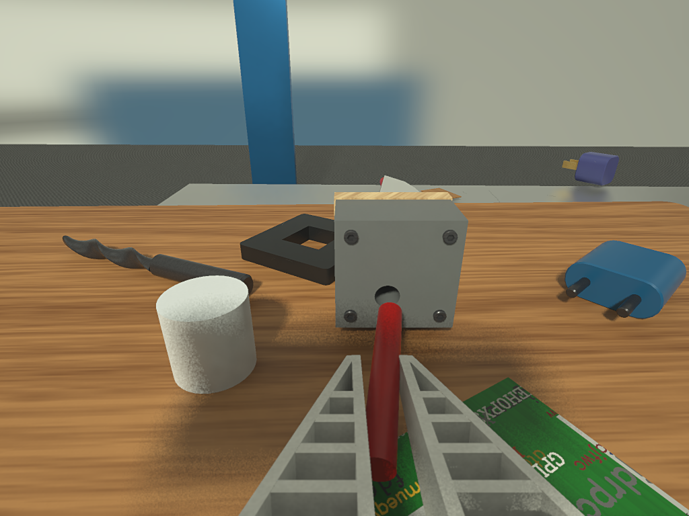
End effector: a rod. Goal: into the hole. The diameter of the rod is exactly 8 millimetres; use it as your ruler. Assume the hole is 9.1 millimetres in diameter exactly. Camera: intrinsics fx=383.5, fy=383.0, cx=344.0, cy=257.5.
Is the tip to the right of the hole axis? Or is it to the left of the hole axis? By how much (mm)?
0.0 mm
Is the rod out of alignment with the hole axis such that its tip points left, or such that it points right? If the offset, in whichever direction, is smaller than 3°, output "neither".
Right
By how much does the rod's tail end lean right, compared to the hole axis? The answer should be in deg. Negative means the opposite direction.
-9
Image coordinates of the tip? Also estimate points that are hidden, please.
(390, 312)
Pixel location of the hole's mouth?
(387, 296)
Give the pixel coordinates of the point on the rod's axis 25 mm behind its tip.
(385, 364)
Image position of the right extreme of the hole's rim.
(399, 294)
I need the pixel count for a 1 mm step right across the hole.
2.8
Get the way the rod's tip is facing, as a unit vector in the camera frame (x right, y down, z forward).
[0.15, -0.46, 0.87]
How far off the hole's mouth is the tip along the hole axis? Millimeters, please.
10.0 mm
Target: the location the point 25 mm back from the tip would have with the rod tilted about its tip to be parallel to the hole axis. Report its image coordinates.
(399, 363)
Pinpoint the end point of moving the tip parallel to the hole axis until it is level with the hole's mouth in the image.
(387, 296)
